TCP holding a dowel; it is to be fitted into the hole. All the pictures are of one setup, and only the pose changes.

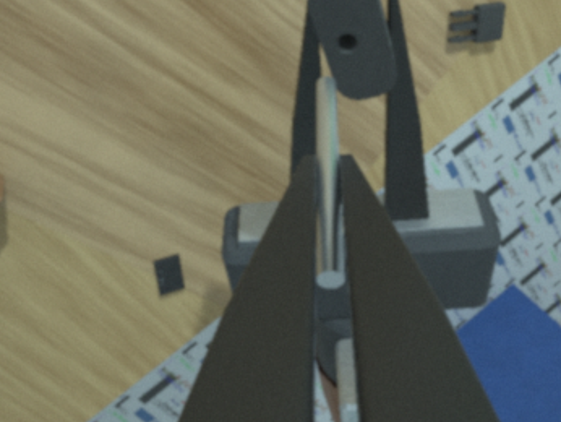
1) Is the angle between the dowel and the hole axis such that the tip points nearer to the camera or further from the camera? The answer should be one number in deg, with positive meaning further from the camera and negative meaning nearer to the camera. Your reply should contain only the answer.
-3
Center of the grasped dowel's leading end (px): (326, 84)
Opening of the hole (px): (347, 43)

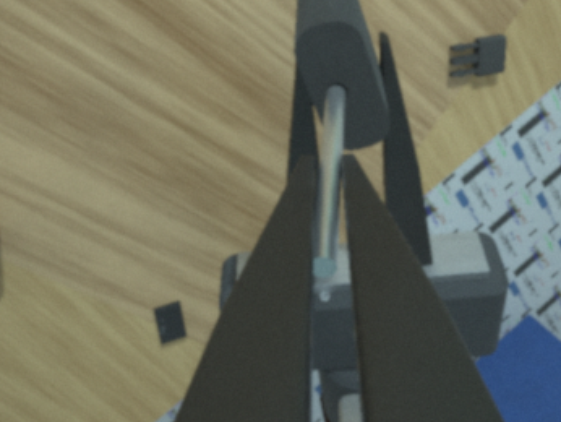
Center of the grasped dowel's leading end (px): (335, 93)
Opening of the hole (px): (336, 93)

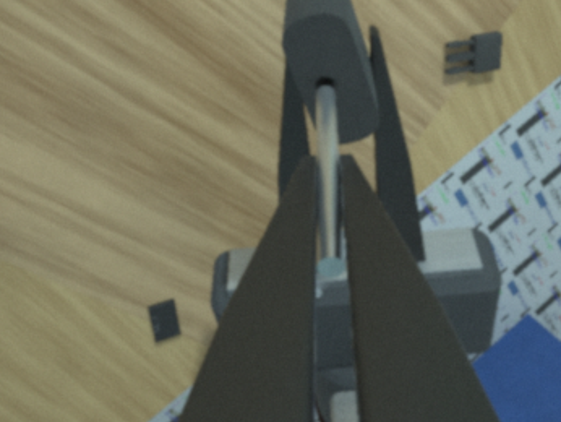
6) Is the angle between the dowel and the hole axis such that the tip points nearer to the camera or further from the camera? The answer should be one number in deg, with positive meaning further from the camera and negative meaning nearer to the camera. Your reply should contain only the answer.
0
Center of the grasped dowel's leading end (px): (325, 94)
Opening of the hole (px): (325, 86)

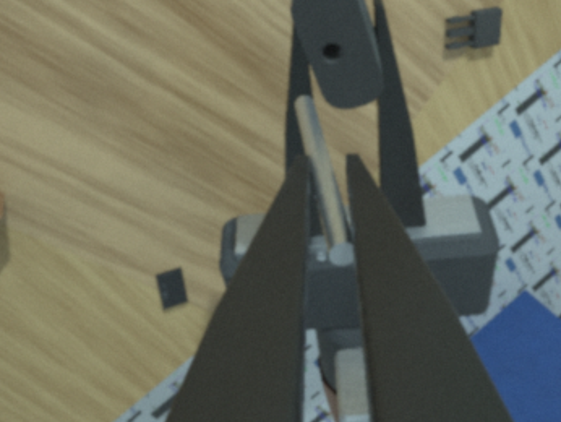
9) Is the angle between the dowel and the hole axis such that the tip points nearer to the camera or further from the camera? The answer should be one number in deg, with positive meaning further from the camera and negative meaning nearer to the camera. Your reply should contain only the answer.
7
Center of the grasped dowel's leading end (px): (304, 104)
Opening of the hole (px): (332, 53)

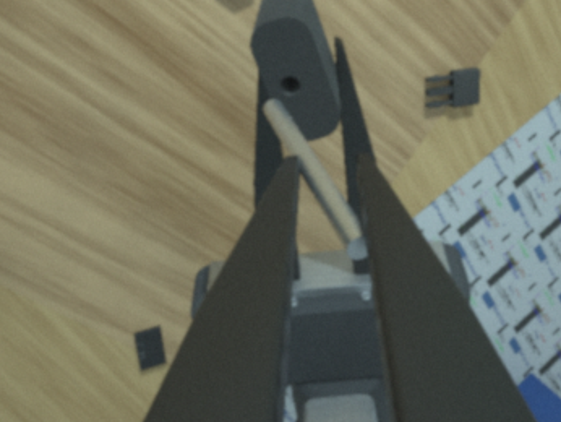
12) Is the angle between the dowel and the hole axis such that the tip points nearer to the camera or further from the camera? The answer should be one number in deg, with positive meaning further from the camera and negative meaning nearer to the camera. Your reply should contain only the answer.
3
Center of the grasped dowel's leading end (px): (273, 108)
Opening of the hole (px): (290, 85)

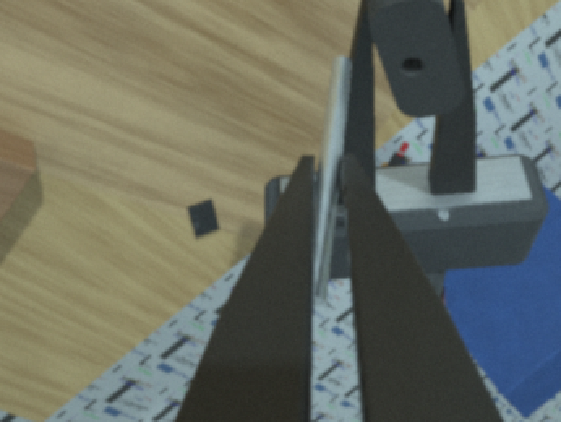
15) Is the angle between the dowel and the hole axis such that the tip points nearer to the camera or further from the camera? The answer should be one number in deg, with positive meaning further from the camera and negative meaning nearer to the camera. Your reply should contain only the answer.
-6
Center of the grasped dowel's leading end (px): (341, 62)
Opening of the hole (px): (412, 66)

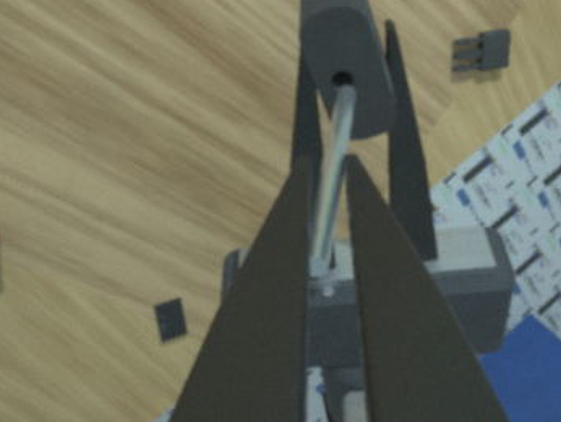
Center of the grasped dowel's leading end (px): (346, 93)
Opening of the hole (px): (342, 81)

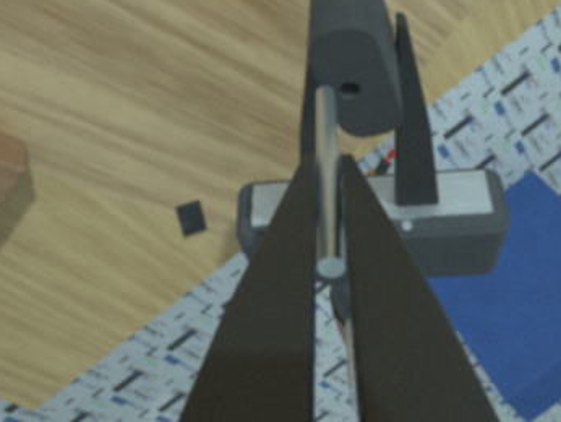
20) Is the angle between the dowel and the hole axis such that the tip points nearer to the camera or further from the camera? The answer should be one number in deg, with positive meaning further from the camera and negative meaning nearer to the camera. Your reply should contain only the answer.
14
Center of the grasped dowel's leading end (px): (325, 94)
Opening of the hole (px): (350, 90)
